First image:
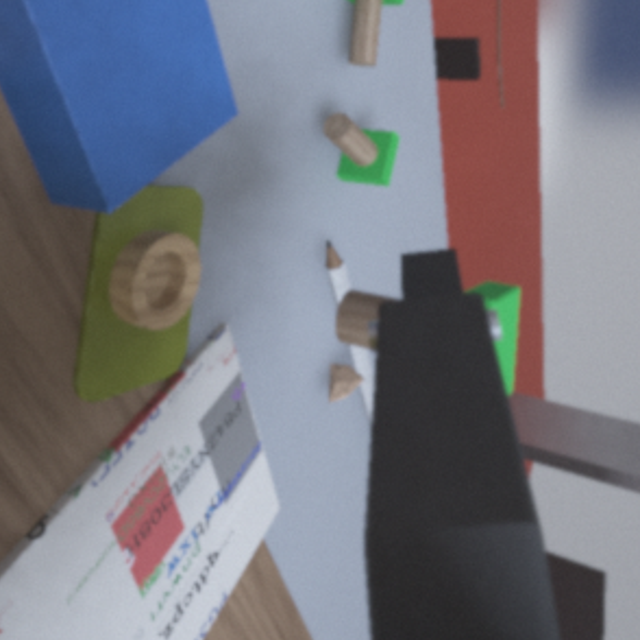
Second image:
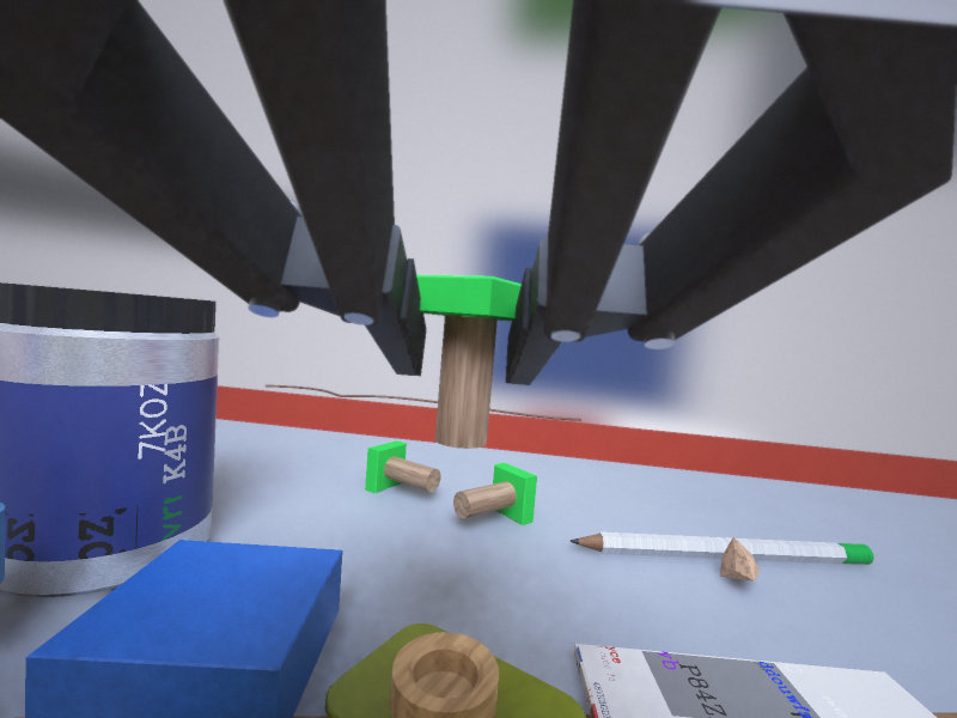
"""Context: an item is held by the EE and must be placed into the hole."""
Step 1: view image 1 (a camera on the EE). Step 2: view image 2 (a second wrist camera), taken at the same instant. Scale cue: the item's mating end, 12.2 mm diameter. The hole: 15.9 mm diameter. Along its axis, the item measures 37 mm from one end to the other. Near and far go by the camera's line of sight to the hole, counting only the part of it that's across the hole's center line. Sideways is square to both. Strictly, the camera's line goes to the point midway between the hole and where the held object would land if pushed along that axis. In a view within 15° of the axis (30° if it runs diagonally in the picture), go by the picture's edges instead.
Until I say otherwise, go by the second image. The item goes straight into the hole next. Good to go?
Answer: Yes. It's lined up and straight, so slide it straight in.
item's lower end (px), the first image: (347, 315)
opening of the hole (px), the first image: (168, 281)
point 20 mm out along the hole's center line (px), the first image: (226, 294)
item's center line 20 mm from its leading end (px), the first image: (427, 333)
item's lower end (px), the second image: (460, 441)
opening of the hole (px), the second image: (446, 667)
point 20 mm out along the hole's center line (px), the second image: (452, 588)
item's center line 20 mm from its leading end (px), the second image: (467, 356)
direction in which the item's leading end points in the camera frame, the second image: [-0.08, 0.99, 0.07]
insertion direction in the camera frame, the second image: [-0.08, 0.99, 0.07]
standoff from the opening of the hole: 56 mm
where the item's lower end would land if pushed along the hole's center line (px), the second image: (442, 665)
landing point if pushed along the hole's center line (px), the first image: (169, 276)
